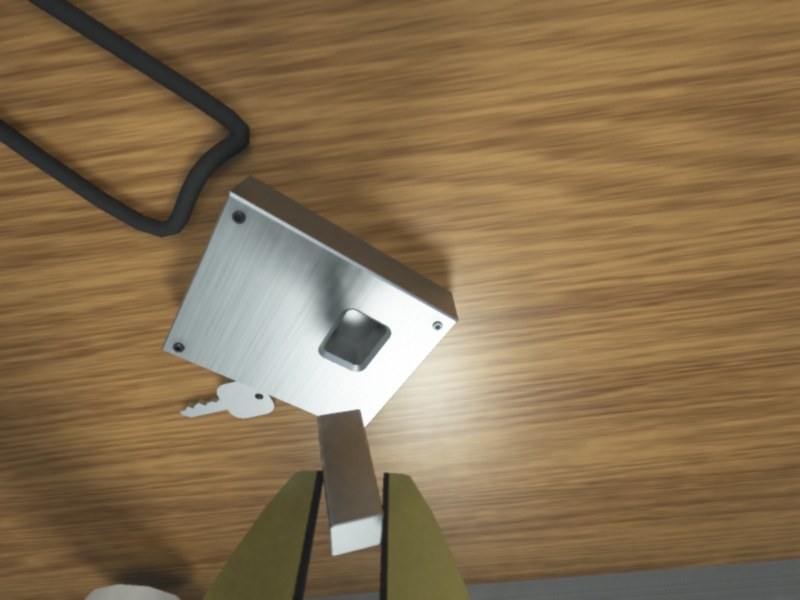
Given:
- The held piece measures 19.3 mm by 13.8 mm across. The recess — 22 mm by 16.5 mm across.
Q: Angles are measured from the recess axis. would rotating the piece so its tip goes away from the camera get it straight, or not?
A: yes

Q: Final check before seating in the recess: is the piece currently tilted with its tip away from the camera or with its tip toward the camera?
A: It is tilted with its tip 6° toward the camera.

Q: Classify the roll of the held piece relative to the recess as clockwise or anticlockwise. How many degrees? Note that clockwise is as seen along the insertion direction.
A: anticlockwise, 29°

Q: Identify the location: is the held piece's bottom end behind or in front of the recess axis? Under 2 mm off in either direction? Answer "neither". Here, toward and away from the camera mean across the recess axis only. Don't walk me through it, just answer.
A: behind

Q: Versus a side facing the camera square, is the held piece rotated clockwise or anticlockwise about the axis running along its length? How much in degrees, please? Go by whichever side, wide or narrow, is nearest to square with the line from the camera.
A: clockwise, 4°

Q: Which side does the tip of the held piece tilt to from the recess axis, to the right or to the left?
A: left

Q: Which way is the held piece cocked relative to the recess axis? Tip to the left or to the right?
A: left
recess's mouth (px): (354, 342)
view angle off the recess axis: 38°
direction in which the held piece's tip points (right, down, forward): [-0.25, -0.63, 0.74]
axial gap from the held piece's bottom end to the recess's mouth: 28.5 mm
